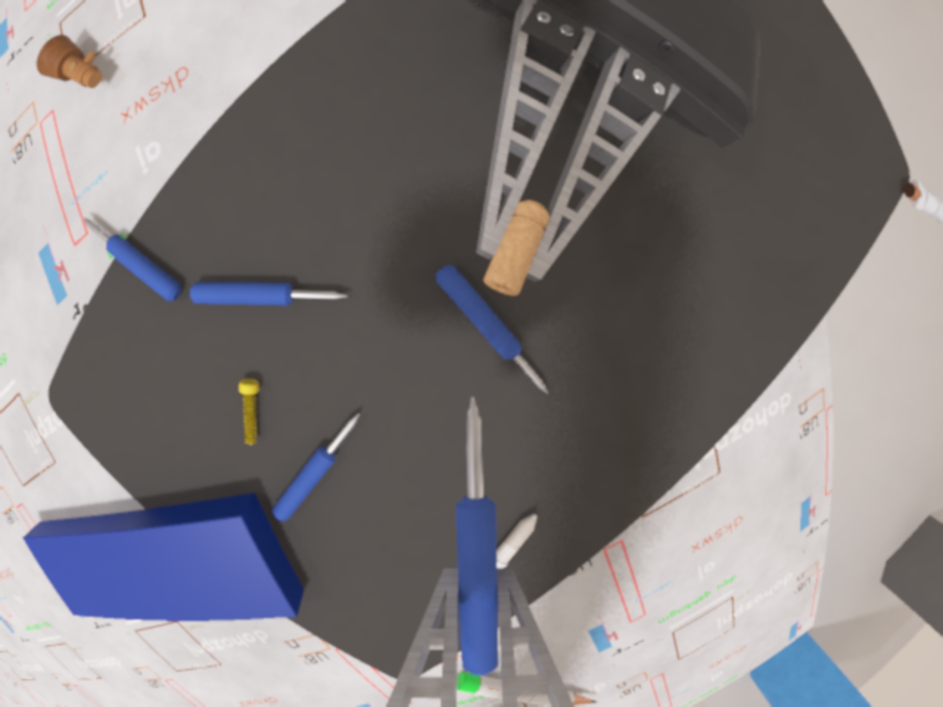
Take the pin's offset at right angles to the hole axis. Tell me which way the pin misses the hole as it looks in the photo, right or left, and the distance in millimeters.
Right, 3.9 millimeters
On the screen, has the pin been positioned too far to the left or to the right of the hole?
It has been positioned too far to the right.
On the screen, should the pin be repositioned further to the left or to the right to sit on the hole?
It should be repositioned further to the left.
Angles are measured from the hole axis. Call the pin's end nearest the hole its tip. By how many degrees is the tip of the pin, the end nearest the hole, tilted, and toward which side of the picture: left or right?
24° to the left
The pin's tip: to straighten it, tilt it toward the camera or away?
Toward, by 3°.
